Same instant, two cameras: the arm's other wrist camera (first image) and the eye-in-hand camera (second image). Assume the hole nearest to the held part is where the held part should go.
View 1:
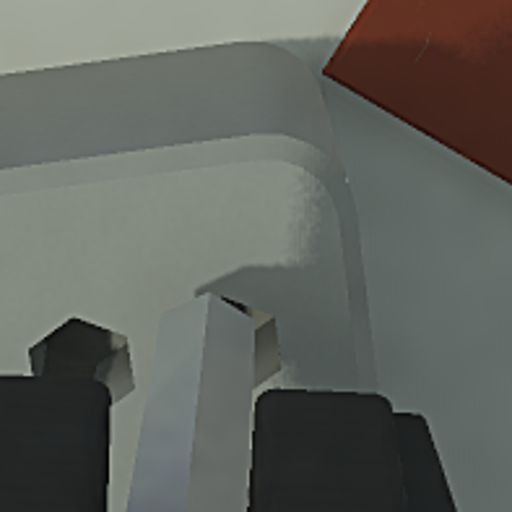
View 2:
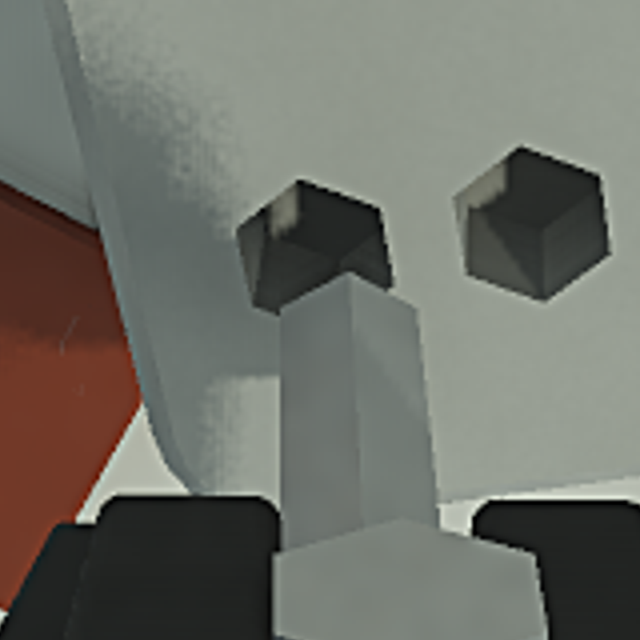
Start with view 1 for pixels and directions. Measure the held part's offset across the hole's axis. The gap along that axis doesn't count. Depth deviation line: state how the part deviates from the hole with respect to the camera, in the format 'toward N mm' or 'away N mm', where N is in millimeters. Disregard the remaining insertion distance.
toward 3.2 mm

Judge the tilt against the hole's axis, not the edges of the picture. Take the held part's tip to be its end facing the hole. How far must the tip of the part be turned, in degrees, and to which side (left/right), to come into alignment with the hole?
4 degrees, left

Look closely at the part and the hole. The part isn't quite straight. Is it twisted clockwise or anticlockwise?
clockwise

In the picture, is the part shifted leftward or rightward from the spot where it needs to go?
It's shifted leftward.

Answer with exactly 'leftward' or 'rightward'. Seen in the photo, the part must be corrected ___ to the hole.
rightward

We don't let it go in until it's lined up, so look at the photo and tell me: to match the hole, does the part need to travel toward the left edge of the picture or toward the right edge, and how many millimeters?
Toward the right edge, 1.8 mm
